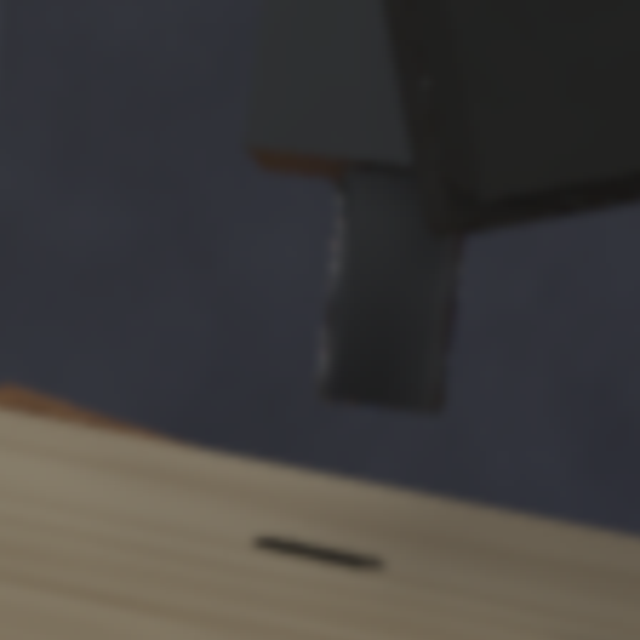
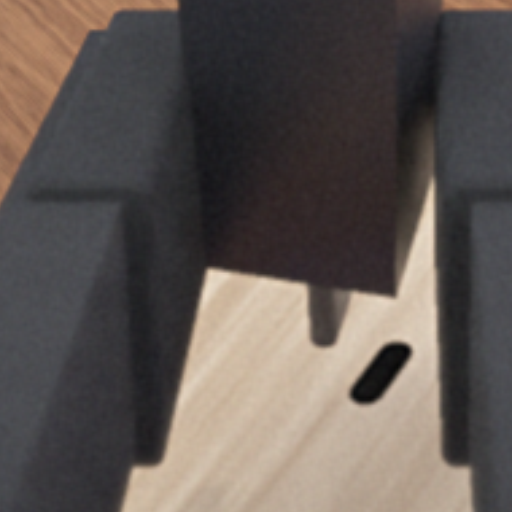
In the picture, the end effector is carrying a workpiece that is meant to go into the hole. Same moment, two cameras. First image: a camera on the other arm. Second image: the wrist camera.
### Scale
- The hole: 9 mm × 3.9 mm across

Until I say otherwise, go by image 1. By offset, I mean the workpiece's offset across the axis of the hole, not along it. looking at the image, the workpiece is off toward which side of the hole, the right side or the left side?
the right side
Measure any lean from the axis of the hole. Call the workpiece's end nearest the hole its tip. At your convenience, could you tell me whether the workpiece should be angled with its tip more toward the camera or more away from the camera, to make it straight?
Away
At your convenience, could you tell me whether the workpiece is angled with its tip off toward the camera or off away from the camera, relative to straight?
Toward
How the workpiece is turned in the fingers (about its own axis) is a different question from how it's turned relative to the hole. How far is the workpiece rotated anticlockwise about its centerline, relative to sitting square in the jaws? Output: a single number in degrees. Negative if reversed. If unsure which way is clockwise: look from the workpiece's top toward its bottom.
-12.2
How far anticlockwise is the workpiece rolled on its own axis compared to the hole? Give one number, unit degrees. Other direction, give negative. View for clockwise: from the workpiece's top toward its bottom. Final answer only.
18.4
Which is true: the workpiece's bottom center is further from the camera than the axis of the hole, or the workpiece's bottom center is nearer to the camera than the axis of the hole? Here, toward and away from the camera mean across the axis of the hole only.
Nearer
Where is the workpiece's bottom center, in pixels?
[378, 407]
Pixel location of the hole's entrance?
[318, 553]
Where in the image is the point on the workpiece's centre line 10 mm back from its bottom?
[399, 247]
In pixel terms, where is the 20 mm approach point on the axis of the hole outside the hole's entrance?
[354, 241]
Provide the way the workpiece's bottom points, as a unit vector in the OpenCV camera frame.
[-0.13, 0.99, -0.01]
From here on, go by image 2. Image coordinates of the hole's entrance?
[381, 372]
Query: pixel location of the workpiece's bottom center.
[330, 319]
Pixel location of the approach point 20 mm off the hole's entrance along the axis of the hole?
[338, 223]
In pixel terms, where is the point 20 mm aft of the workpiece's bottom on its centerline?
[324, 162]
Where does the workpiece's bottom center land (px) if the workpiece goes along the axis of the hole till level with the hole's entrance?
[352, 392]
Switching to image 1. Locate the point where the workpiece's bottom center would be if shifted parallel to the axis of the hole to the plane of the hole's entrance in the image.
[359, 567]
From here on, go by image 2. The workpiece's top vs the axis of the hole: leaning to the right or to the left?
Right
